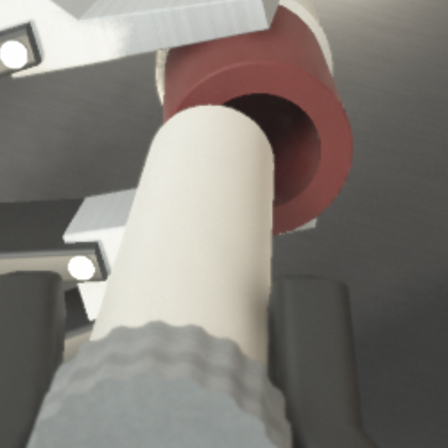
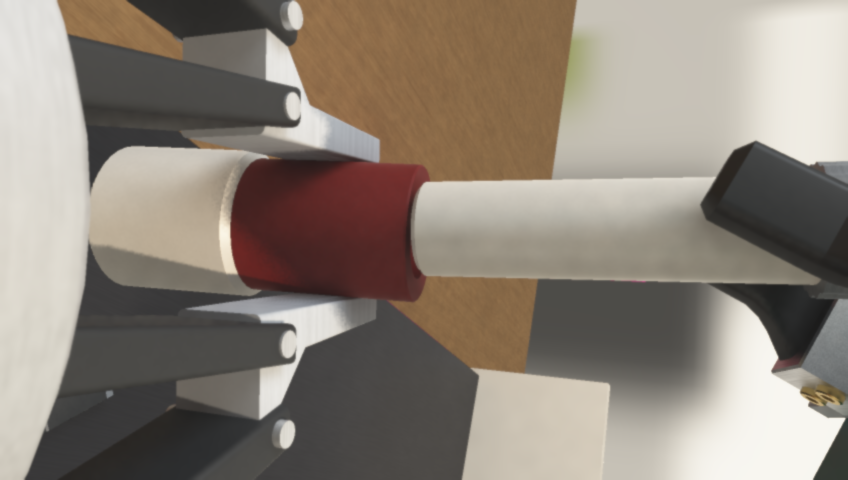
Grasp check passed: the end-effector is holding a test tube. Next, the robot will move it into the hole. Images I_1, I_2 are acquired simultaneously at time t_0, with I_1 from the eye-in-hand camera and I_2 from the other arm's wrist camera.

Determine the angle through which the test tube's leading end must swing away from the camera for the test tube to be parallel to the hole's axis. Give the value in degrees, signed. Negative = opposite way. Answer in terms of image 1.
-2

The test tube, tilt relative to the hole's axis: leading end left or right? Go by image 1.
Right

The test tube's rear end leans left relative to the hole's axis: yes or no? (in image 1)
Yes
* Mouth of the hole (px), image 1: [257, 152]
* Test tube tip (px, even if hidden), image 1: [211, 162]
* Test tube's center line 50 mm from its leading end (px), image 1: [183, 324]
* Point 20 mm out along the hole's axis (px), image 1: [267, 209]
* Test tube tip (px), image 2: [422, 228]
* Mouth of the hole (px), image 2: [420, 233]
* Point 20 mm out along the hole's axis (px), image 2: [514, 239]
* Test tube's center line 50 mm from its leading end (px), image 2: [687, 229]
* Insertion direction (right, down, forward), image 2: [-0.98, -0.06, 0.19]
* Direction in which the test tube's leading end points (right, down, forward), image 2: [-0.96, -0.01, 0.27]
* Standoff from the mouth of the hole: 1.9 mm
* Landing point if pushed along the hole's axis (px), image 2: [413, 228]
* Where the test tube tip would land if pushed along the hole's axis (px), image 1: [211, 157]
